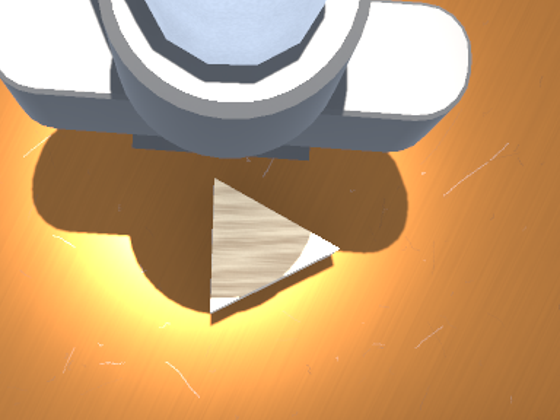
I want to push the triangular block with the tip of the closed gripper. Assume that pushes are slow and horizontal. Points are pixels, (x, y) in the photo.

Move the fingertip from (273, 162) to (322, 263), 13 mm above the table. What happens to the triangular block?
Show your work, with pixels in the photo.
In the photo, it goes mostly down.
The center of mass is at (253, 249).
The push's line passes right of the center of mass.
Pushing down, right of the center of mass, turns it clockwise.
Answer: It slides, and turns clockwise by about 25° (seen from above).
